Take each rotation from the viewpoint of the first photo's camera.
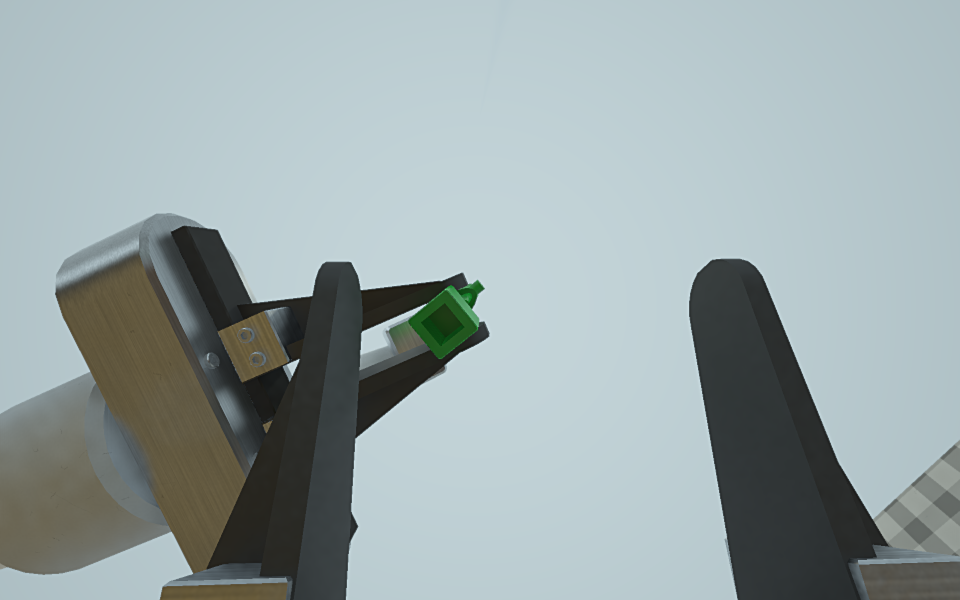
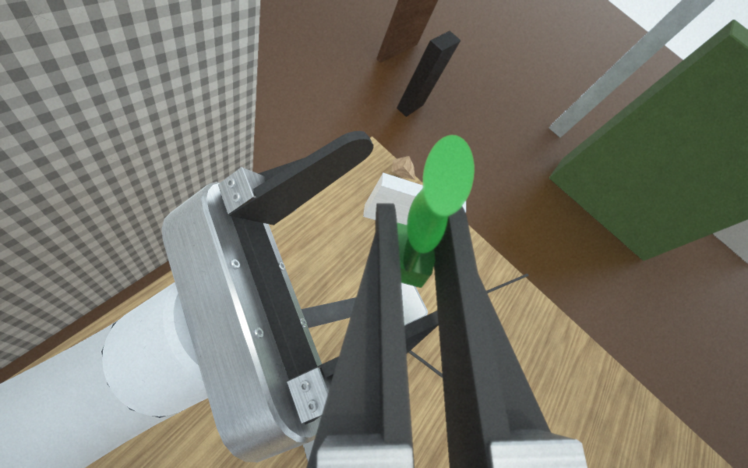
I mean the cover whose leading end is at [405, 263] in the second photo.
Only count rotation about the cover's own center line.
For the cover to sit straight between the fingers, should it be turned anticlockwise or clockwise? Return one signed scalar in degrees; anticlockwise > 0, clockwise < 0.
-16
